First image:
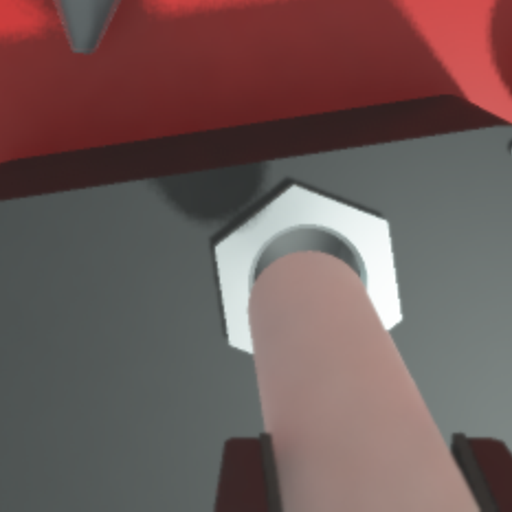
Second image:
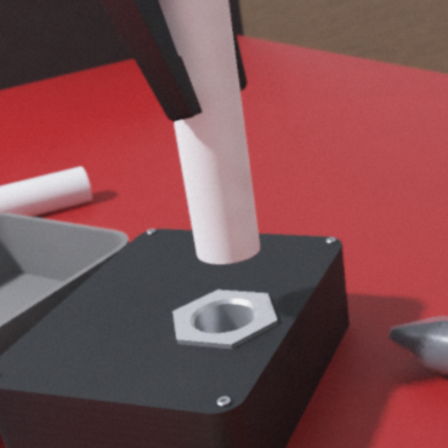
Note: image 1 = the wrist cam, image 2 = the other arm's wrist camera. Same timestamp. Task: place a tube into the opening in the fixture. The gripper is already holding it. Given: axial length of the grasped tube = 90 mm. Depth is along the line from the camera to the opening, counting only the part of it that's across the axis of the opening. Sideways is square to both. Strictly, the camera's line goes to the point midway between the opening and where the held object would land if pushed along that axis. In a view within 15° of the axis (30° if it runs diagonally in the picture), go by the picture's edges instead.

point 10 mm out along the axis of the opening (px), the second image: (219, 290)
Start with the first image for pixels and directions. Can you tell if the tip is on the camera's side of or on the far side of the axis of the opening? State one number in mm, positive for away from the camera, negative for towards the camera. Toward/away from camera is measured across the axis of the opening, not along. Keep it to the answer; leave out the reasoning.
-5.2
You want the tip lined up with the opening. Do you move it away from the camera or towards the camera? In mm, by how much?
away, 5.2 mm
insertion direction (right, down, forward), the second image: [0.08, 0.85, 0.52]
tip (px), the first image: (308, 311)
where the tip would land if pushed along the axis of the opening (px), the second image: (239, 312)
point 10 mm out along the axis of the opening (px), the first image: (316, 302)
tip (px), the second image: (228, 250)
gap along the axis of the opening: 24.3 mm
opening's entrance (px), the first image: (308, 283)
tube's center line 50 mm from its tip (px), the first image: (362, 476)
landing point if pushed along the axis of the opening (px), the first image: (289, 263)
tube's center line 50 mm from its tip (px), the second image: (206, 102)
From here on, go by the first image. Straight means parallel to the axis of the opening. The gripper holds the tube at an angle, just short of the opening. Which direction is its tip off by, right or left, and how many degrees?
Right, 2 degrees
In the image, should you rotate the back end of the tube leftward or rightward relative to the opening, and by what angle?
Rightward, 2°
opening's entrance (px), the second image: (223, 315)
